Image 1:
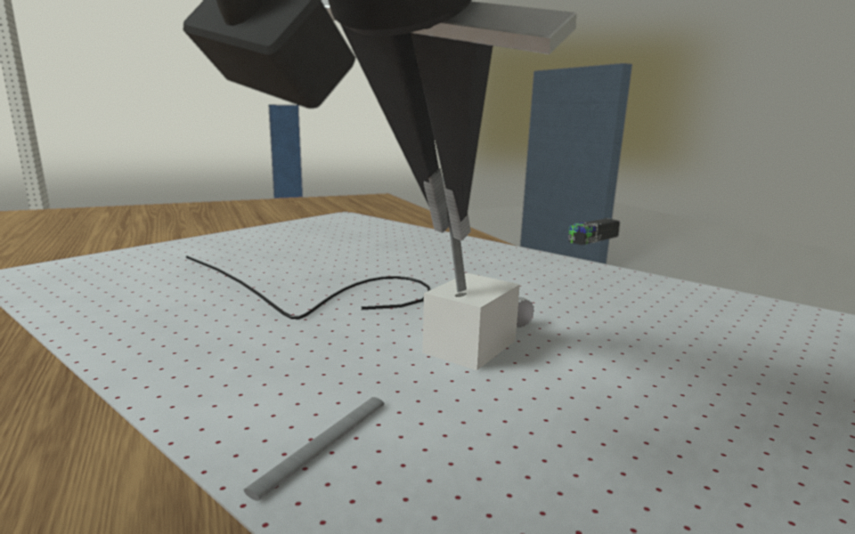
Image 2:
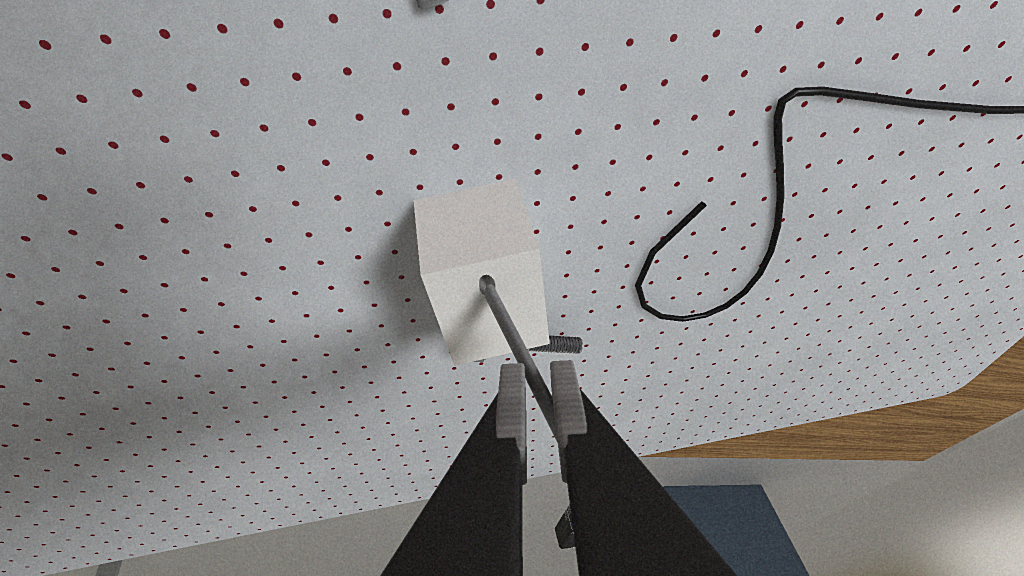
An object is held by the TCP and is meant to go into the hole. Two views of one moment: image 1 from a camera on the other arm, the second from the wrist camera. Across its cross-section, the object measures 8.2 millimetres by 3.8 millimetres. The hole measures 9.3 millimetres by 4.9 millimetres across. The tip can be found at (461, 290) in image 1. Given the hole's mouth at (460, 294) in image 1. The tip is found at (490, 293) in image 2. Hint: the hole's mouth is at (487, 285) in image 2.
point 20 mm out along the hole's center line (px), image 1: (462, 260)
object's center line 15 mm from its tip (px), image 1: (458, 264)
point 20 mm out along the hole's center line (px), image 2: (498, 335)
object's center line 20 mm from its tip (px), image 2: (514, 340)
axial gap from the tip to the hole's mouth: 1.9 mm
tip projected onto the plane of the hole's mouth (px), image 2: (489, 289)
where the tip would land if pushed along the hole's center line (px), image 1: (461, 293)
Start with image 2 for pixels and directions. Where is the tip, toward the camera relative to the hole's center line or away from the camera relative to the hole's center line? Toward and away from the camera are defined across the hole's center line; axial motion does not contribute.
away
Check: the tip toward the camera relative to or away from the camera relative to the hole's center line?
away
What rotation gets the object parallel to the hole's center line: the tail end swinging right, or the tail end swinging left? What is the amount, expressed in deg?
left, 11°
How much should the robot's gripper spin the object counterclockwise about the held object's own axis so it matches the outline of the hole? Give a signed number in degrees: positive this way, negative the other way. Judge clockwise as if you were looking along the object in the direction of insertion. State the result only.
3
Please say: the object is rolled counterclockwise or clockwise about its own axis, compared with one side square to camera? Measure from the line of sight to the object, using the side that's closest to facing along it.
clockwise
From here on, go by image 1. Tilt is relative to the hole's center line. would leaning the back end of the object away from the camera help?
no
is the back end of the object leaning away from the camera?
yes
